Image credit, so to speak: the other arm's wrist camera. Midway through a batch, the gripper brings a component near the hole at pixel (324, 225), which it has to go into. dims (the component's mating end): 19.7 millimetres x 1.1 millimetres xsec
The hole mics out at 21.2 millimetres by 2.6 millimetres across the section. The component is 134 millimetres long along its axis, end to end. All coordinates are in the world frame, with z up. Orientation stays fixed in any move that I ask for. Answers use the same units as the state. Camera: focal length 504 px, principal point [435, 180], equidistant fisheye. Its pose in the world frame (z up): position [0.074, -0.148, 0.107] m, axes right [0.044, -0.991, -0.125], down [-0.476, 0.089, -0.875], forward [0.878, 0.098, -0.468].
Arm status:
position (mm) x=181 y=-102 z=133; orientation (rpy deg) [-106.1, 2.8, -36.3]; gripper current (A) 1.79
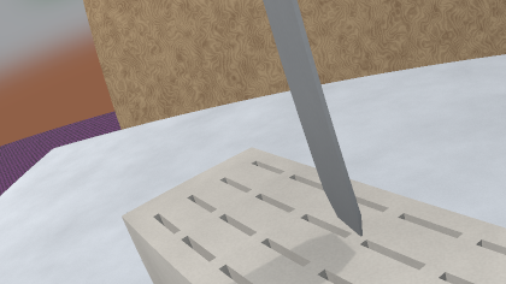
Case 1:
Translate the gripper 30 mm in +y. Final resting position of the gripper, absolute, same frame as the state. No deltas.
x=181 y=-72 z=133

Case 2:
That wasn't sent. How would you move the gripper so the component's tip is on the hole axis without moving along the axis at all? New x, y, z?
x=188 y=-92 z=133

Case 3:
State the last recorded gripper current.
1.79 A
